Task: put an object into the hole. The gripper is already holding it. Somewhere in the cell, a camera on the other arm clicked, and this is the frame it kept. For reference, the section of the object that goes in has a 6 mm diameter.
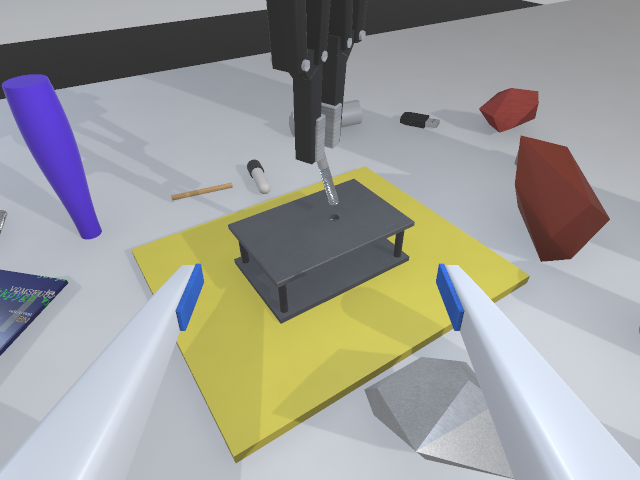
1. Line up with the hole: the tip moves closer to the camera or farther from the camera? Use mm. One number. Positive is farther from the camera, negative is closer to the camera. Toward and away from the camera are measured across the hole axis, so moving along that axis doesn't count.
0

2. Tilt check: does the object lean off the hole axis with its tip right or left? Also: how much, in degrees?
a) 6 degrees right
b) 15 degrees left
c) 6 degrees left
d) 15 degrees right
d

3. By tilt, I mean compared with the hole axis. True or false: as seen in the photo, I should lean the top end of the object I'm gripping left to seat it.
False

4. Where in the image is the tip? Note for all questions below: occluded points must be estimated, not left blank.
(334, 202)

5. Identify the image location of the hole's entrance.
(334, 217)

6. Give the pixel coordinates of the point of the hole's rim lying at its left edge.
(328, 217)

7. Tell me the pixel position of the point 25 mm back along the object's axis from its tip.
(323, 164)

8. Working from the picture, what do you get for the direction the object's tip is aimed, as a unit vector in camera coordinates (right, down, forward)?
[0.27, 0.81, 0.52]

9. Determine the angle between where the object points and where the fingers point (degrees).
19 degrees

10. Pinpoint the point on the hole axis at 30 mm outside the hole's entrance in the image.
(334, 174)

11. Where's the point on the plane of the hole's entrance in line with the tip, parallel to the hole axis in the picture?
(334, 217)

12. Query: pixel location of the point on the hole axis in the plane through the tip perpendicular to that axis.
(334, 202)

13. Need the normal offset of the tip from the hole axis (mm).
0 mm
